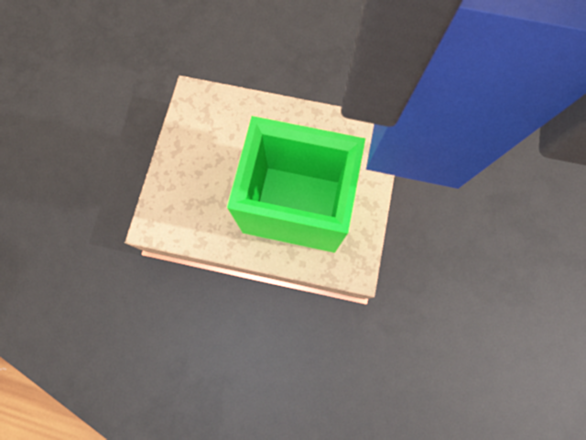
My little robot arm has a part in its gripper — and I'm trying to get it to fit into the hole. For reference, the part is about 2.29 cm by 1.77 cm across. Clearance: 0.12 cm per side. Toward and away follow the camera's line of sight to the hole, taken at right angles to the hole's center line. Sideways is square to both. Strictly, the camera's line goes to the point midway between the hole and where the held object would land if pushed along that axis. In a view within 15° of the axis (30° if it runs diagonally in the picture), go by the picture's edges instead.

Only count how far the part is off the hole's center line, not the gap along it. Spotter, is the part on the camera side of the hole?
No
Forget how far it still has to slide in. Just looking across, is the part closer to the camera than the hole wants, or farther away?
farther away
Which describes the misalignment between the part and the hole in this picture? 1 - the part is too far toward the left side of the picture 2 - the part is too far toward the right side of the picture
2
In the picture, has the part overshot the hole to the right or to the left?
It has overshot to the right.
